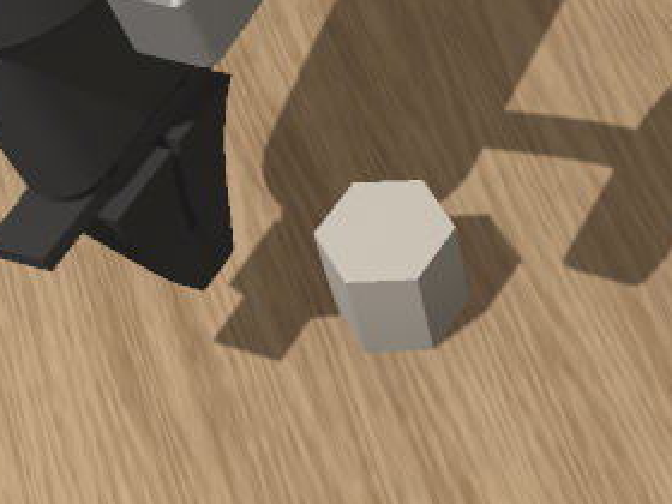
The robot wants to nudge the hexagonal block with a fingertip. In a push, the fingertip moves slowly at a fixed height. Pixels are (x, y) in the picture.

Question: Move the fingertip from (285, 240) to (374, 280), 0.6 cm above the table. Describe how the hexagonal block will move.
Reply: It slides along with almost no turn.

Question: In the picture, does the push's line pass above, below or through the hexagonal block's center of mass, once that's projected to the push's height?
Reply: Through it

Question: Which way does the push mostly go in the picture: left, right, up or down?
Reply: right
